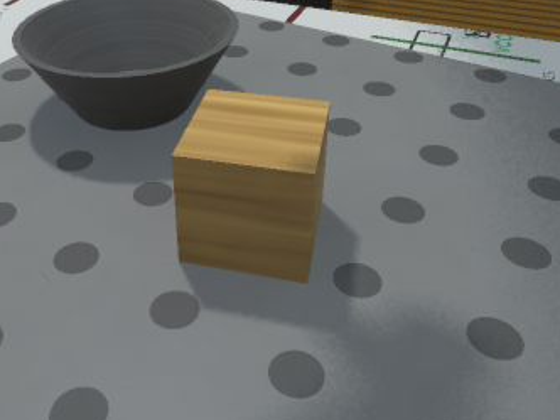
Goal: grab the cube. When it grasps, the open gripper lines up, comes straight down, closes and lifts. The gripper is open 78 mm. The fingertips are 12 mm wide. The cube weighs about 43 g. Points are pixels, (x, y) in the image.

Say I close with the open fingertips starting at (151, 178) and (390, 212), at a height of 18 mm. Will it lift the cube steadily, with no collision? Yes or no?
Yes
